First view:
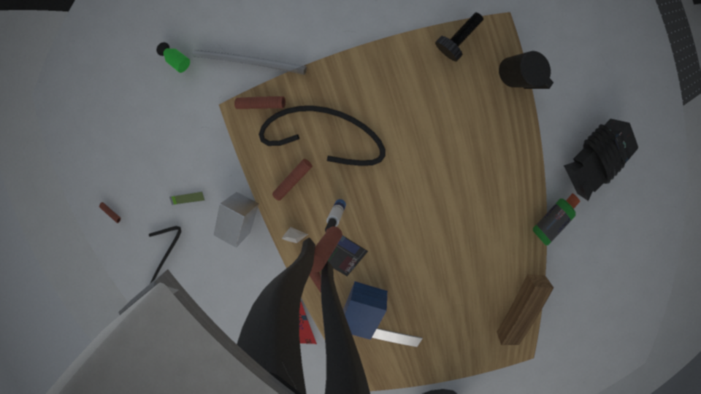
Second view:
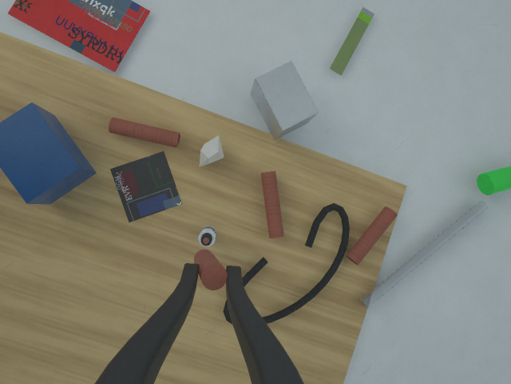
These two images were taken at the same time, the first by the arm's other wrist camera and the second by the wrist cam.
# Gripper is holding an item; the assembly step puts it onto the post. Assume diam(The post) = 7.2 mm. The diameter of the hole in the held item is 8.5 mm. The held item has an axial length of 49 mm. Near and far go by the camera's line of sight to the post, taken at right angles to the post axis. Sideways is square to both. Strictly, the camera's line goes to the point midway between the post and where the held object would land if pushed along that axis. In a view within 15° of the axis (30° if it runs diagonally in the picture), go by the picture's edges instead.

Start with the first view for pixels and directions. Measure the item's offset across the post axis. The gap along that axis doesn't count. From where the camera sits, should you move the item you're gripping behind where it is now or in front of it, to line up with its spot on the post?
Behind
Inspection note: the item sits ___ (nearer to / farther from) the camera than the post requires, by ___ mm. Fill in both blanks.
Nearer to, 8 mm
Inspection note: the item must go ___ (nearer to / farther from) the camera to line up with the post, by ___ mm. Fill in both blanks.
Farther from, 8 mm
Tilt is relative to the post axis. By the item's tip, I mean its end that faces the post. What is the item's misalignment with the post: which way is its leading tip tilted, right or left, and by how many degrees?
Right, 5.7 degrees
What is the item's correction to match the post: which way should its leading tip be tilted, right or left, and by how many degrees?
Left, 5.7 degrees
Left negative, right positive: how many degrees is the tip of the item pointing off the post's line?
5.7°
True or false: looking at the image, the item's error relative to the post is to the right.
True
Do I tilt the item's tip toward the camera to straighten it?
Yes.
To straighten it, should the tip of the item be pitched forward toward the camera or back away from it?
The tip should be pitched forward toward the camera.
